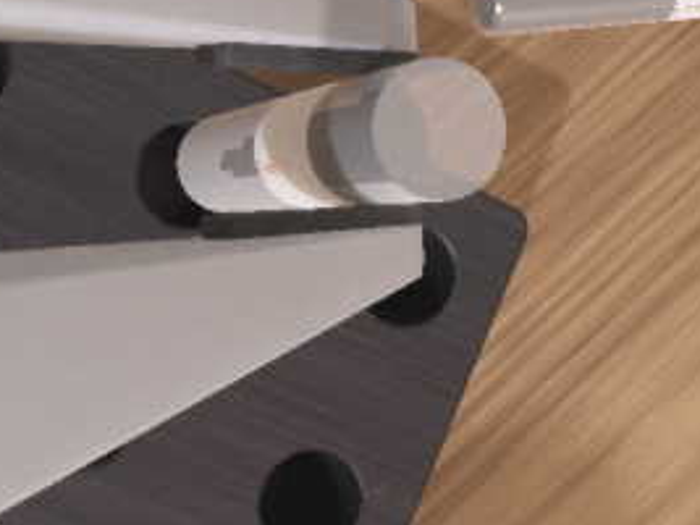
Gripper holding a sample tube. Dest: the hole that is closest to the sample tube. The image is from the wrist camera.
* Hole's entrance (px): (193, 174)
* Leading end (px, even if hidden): (223, 163)
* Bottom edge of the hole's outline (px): (192, 228)
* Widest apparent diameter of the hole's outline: 108 px
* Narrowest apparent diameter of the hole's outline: 106 px
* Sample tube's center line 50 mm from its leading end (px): (341, 144)
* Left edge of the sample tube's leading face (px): (180, 163)
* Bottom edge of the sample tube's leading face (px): (223, 207)
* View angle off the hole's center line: 13°
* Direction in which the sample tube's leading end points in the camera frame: [-0.41, 0.05, 0.91]
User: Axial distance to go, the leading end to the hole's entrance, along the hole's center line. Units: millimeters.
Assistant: Can't tell exactly from nearly end-on: roughly 19 to 45 mm. A side view would help.
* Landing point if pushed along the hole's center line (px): (173, 168)
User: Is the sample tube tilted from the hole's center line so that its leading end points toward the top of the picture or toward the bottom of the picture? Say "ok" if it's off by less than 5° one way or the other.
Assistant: ok
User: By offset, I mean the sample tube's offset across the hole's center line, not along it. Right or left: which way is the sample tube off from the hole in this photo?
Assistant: It's off to the left.
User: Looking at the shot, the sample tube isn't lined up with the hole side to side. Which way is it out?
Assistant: Left
